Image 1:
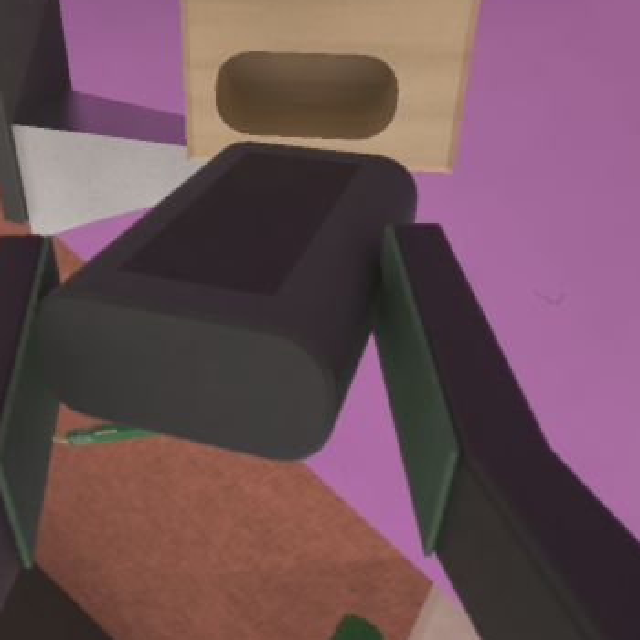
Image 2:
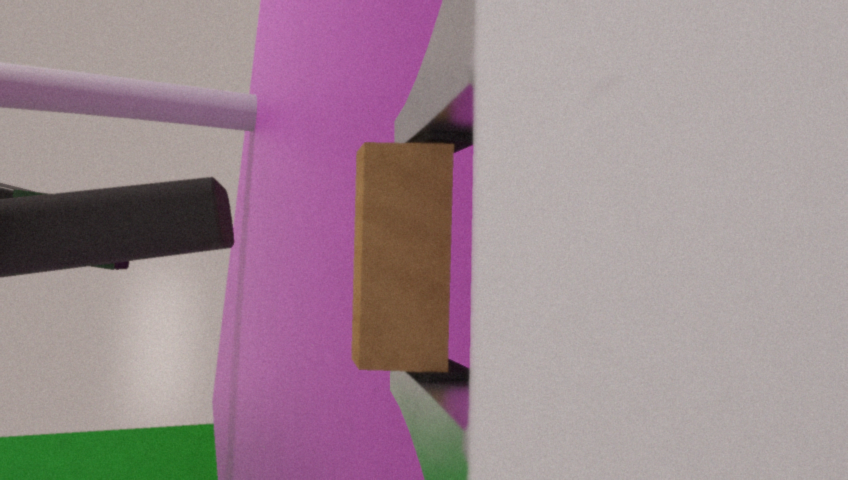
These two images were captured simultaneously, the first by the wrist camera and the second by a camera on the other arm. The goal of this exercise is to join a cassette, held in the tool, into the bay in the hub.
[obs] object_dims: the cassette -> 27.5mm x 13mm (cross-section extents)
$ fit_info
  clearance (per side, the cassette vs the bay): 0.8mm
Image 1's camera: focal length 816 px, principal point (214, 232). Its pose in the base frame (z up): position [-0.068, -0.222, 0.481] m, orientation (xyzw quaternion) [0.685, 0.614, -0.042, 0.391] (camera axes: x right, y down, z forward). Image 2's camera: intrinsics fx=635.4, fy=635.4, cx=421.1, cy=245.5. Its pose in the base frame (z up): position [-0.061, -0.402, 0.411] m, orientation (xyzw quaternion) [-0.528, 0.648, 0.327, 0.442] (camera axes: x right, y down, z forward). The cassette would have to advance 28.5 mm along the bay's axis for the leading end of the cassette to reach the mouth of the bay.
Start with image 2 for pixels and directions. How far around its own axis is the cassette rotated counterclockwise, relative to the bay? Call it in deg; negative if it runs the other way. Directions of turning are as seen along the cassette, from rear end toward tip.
1

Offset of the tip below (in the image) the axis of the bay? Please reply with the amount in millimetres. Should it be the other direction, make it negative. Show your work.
Tip at (225, 214), bay at (366, 225)
Gap along the axis ≈ 28.5 mm
Pushed straight in, it lands at (368, 217)
Its miss has a component of 7.9 px toward the top of the picture
Scale that way ≈ 5.11 px/mm
Offset = 7.9 / 5.11 = 1.5 mm
So: -1.5

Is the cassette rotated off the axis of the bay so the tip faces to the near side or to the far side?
far side

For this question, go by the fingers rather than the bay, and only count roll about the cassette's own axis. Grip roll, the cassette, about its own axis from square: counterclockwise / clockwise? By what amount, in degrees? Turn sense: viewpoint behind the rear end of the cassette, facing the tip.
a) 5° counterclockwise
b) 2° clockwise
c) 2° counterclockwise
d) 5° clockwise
b

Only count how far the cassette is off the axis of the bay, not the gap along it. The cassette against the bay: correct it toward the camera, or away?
toward the camera

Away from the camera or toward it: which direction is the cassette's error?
Away from the camera.

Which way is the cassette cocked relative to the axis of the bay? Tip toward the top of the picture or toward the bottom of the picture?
up

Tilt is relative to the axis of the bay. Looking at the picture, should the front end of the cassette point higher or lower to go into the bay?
lower

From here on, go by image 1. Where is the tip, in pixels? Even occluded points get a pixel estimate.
(311, 193)

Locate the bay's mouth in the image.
(305, 96)

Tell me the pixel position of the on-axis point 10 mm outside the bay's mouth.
(302, 122)

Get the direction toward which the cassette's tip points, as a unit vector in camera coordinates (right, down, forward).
[0.35, -0.37, 0.86]

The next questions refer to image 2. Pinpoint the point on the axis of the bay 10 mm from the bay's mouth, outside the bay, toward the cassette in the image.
(315, 224)

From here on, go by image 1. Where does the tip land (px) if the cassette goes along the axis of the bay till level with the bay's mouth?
(318, 106)

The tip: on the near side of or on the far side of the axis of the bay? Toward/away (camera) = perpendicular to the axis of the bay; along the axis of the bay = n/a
far side

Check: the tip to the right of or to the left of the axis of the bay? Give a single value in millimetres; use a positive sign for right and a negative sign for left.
2.2

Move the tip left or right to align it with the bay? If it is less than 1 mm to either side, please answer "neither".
left
